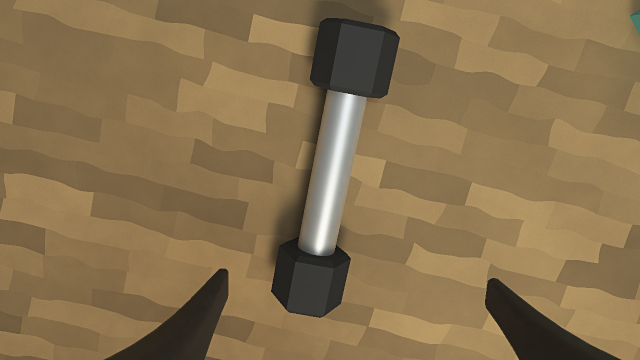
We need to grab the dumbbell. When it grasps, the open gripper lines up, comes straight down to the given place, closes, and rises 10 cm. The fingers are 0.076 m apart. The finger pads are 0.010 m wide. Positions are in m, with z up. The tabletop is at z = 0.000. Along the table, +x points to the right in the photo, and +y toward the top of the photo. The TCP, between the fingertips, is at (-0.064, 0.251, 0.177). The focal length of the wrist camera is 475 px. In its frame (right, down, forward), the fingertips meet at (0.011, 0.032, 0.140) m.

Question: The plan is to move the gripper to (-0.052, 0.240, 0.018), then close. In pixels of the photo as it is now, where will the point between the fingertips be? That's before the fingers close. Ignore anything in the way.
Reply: (358, 185)

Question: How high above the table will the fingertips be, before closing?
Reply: 0.018 m

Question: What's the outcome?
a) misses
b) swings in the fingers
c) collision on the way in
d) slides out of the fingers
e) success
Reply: e

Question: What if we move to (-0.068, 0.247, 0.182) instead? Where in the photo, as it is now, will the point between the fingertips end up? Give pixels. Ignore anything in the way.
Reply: (343, 308)

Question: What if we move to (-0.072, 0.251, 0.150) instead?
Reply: (329, 251)
